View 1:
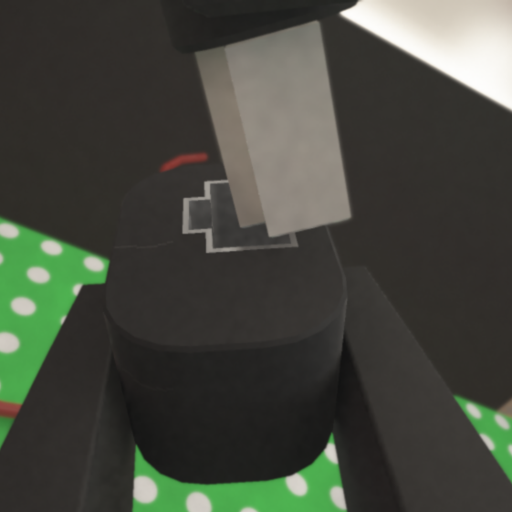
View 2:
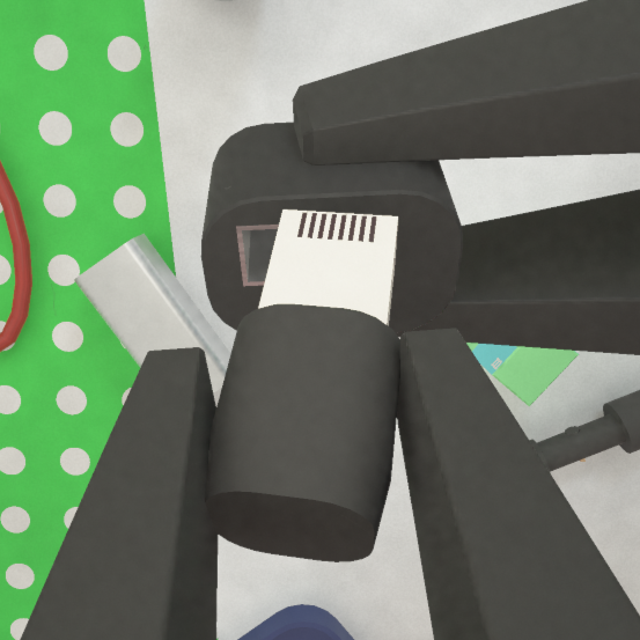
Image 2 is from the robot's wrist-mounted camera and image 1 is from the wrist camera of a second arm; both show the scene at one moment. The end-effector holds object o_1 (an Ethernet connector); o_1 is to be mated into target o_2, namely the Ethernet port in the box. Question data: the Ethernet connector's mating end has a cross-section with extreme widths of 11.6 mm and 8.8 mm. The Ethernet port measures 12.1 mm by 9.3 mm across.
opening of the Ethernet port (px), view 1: [246, 211]
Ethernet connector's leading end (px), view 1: [299, 204]
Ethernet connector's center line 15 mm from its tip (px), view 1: [263, 27]
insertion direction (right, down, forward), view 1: [0.06, 0.80, 0.60]
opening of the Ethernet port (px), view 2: [298, 254]
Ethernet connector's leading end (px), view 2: [340, 234]
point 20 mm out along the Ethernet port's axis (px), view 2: [303, 383]
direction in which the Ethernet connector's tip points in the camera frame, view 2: [0.16, -0.79, 0.59]
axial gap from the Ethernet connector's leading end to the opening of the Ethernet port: 3.1 mm
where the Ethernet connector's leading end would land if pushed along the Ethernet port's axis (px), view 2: [338, 218]
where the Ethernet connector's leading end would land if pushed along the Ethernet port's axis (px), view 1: [298, 233]
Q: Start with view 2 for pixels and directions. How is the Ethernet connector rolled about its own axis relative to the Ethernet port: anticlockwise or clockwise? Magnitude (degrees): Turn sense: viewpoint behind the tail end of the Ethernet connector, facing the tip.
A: 0°
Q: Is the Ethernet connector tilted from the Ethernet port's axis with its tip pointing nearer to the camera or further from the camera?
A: nearer
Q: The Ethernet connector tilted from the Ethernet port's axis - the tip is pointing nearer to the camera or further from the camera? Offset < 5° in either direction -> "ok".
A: nearer
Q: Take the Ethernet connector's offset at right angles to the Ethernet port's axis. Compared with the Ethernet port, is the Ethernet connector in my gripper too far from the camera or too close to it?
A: It's too close to the camera.
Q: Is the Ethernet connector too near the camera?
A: Yes
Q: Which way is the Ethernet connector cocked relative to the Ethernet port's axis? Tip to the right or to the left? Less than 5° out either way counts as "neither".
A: right
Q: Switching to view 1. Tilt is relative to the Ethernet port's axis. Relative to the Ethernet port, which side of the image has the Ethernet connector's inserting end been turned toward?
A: Right
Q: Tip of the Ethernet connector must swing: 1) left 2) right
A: 1
